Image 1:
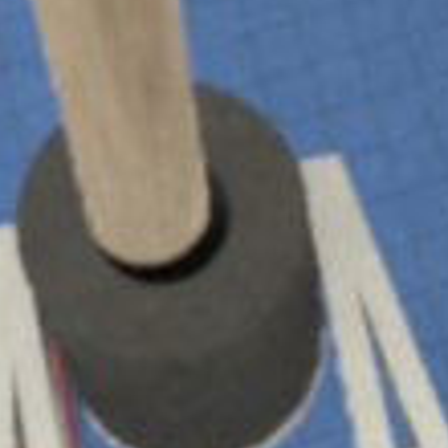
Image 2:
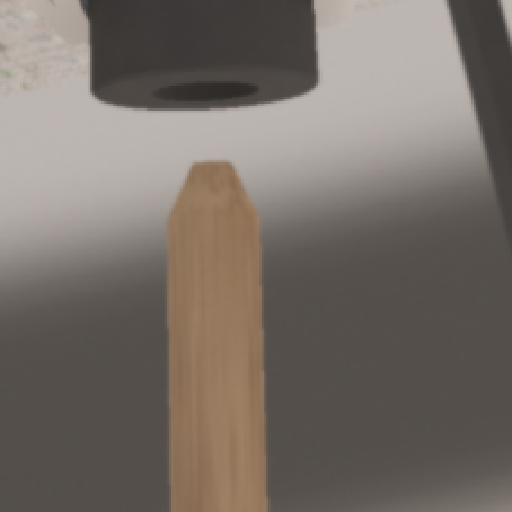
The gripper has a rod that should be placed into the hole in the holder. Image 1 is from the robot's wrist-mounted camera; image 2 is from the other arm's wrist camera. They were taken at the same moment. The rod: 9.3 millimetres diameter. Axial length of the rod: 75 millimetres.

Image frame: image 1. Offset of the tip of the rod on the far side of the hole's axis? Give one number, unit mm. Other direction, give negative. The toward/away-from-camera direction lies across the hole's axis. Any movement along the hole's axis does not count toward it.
-3.6
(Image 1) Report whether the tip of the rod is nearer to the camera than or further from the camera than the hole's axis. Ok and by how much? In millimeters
Nearer, 3.6 mm
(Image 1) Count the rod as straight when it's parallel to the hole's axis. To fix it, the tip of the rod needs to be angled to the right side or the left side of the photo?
It needs to be angled to the right side.
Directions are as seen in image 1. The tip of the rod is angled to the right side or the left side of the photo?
It is angled to the left side.
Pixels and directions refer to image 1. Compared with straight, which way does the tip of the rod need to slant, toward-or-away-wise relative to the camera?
Away from the camera
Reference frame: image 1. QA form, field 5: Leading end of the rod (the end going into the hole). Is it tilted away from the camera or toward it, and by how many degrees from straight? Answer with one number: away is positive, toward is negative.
-3°
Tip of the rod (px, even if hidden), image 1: (152, 230)
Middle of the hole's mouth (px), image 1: (161, 216)
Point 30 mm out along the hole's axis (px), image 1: (124, 85)
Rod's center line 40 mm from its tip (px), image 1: (108, 12)
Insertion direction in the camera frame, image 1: [0.06, 0.48, 0.87]
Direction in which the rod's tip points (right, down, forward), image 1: [0.04, 0.53, 0.85]
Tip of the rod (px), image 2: (212, 163)
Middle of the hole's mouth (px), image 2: (205, 91)
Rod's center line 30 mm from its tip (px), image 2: (218, 472)
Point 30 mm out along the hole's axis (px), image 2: (218, 387)
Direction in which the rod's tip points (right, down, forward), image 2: [-0.03, -0.98, 0.21]
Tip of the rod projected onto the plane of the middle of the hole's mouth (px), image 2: (208, 85)
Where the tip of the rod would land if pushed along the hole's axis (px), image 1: (161, 261)
